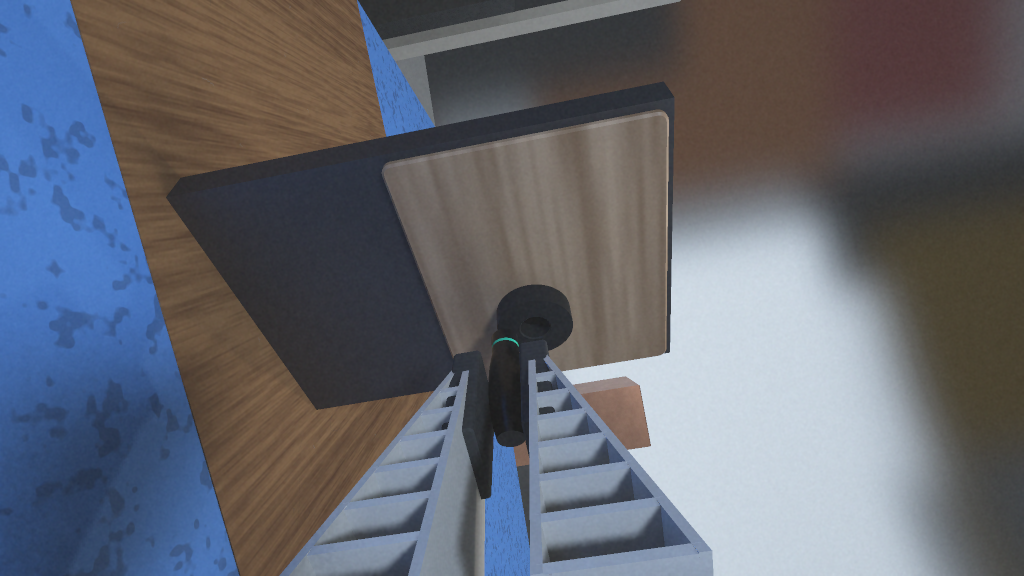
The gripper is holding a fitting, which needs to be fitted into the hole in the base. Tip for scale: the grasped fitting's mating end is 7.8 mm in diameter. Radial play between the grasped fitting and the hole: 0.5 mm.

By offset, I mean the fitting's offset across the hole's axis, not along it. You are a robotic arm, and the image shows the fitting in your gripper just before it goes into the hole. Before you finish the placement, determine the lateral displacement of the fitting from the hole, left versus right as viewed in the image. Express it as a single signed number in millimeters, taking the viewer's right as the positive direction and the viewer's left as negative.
-9.5 mm
